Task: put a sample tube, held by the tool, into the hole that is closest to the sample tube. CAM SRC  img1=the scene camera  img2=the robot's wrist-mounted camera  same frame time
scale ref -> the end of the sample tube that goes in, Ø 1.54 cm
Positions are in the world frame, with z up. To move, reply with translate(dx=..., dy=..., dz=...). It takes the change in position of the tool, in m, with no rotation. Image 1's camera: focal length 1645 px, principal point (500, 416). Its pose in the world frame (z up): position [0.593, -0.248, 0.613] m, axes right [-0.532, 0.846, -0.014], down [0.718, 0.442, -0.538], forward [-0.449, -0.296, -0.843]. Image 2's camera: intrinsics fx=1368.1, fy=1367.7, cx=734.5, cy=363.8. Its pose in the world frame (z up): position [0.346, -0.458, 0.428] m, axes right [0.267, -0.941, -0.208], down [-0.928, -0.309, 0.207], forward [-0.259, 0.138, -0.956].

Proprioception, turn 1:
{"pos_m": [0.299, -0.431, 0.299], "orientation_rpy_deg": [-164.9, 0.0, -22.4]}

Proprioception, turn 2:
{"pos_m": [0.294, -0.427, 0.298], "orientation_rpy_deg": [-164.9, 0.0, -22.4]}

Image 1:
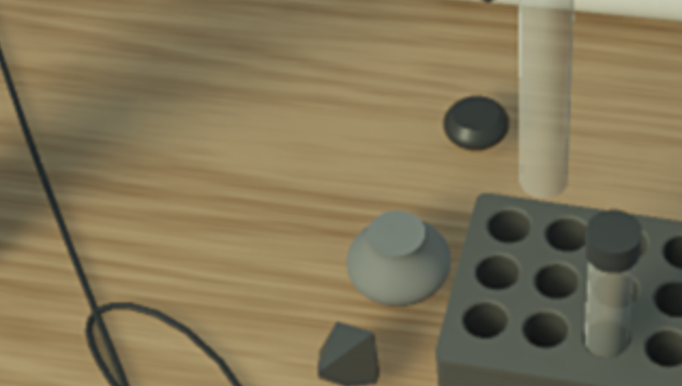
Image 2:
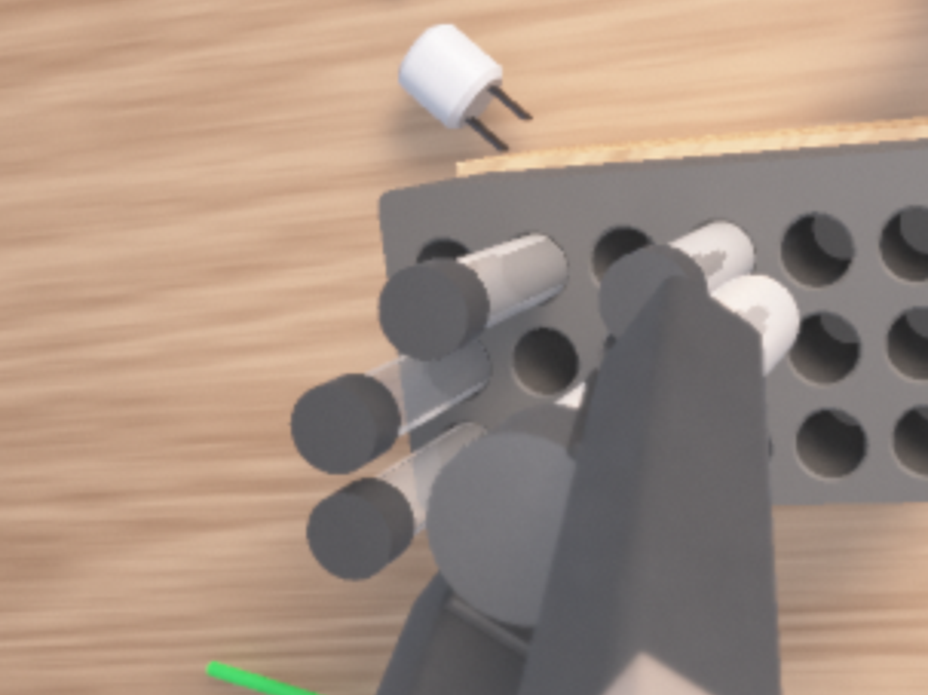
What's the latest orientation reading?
[-164.9, 0.0, -22.4]
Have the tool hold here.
translate(dx=0.000, dy=0.000, dz=0.000)
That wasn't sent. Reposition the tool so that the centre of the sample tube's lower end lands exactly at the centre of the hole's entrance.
translate(dx=0.001, dy=0.002, dz=-0.079)
